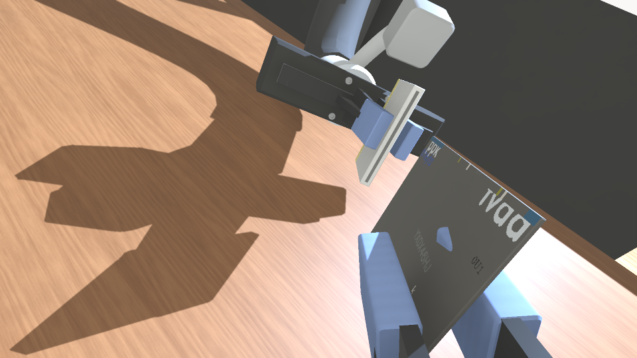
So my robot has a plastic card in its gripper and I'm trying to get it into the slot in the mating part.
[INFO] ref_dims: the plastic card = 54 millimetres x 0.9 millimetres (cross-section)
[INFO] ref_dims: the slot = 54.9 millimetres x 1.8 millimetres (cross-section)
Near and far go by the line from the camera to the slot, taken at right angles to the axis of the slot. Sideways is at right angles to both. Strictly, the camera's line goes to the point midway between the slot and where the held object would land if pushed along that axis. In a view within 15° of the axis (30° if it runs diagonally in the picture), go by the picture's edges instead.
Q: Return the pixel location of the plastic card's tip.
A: [400, 187]

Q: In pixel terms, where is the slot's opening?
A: [390, 139]

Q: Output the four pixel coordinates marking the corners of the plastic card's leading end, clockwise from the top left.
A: [430, 138], [432, 139], [373, 231], [372, 230]

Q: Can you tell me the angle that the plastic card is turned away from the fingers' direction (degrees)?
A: 12°

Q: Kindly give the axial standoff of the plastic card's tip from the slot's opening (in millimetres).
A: 29 mm

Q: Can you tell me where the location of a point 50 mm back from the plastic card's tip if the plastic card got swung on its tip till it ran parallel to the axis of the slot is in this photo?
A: [434, 254]

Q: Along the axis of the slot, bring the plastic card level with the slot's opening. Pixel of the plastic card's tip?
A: [389, 165]

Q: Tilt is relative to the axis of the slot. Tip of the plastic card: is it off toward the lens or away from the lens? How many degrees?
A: Away from the lens, 8°

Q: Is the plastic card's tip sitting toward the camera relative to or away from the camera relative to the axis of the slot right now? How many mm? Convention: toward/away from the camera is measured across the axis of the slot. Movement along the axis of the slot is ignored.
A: away, 13 mm

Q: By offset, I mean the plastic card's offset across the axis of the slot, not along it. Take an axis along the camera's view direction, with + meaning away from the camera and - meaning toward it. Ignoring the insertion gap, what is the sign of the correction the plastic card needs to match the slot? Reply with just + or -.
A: -

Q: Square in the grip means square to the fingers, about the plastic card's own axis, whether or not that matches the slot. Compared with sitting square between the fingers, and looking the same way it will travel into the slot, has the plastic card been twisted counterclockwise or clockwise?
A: clockwise

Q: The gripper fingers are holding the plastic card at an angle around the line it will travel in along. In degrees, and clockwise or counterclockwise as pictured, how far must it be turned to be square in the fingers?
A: 32 degrees, counterclockwise

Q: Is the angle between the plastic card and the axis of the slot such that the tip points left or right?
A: right

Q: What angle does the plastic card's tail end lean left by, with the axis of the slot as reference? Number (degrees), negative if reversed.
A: +3

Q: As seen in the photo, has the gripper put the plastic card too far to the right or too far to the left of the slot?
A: It has put it too far to the left.

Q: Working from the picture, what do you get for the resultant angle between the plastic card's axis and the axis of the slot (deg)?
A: 9°
